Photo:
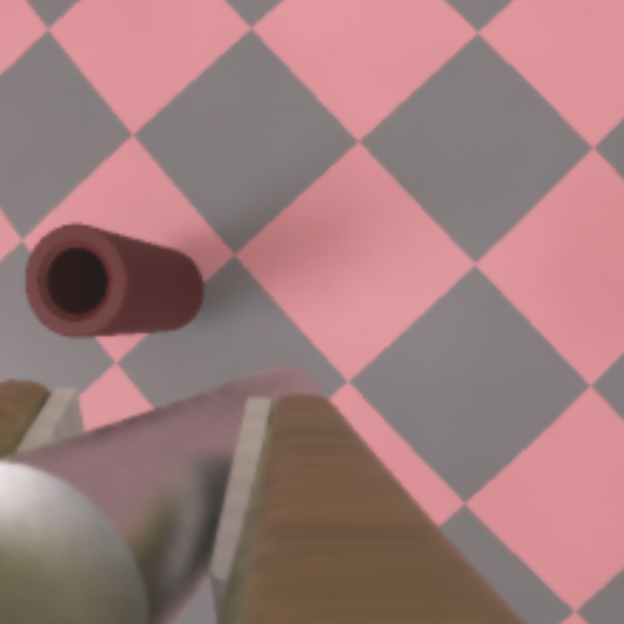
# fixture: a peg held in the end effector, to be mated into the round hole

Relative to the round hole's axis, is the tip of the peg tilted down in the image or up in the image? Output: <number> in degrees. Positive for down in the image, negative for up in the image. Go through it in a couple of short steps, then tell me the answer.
Tip at (283, 406)
50 mm back along its center line: (187, 477)
If it were straight, that would be at (177, 486)
The difference has a component of 8.5 px up in the image
At about 13.19 px/mm, that's 8.5 / 13.19 = 0.6 mm
Its rear end leans asin(0.6 / 50) = 1° that way, so its tip points down in the image
Final answer: 1
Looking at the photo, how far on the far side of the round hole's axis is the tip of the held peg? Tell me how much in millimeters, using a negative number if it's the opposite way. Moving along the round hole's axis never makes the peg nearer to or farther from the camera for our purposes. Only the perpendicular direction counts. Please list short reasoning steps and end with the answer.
Tip at (283, 406), round hole at (74, 280)
Gap along the axis ≈ 18.1 mm
Pushed straight in, it lands at (301, 392)
Its miss has a component of 212.6 px towards the camera
Scale that way ≈ 5.94 px/mm
Offset = 212.6 / 5.94 = 35.8 mm
Final answer: -35.8
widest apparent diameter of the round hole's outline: 68 px
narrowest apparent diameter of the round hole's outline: 61 px
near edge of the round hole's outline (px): (104, 277)
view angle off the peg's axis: 10°
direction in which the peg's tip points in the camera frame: [0.05, 0.23, 0.97]
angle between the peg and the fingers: 27°
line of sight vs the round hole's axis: 24°
